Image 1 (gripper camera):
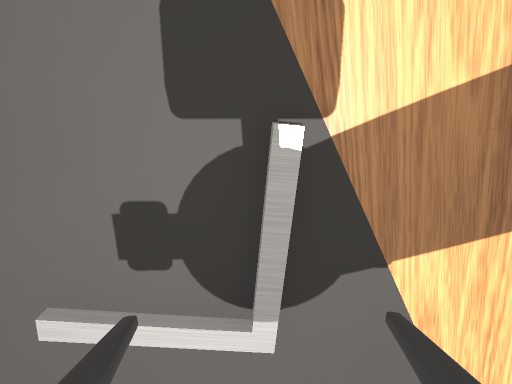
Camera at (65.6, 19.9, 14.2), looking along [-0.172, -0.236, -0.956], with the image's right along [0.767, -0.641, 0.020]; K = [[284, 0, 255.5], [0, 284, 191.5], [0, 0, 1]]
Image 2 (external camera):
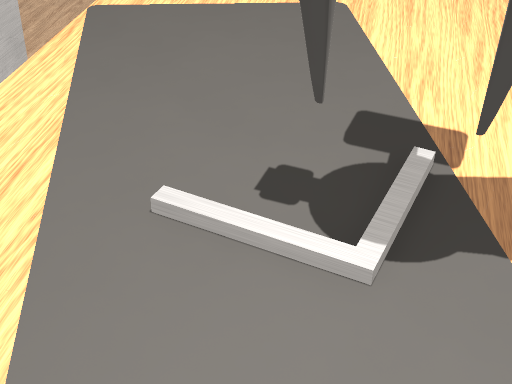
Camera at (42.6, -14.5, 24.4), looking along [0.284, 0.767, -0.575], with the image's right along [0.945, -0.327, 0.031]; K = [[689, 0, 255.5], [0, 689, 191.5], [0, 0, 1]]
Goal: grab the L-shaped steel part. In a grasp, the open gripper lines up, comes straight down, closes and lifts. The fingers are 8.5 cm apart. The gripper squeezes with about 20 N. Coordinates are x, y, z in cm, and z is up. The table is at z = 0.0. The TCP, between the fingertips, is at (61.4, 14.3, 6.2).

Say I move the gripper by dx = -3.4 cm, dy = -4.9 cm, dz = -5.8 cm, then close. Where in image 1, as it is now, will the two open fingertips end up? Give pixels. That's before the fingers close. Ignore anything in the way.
(195, 332) and (337, 329)

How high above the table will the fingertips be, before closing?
0.4 cm

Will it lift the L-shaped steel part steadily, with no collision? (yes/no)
no

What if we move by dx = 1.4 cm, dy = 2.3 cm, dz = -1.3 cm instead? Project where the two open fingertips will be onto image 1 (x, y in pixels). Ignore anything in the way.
(131, 233) and (368, 230)

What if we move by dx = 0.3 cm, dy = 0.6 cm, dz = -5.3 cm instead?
(171, 235) and (337, 234)

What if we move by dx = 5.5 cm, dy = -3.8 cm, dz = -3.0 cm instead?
(313, 257) and (504, 255)

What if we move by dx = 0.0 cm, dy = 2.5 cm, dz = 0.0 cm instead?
(80, 272) and (345, 269)

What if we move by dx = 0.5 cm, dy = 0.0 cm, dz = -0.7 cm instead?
(155, 298) and (389, 295)
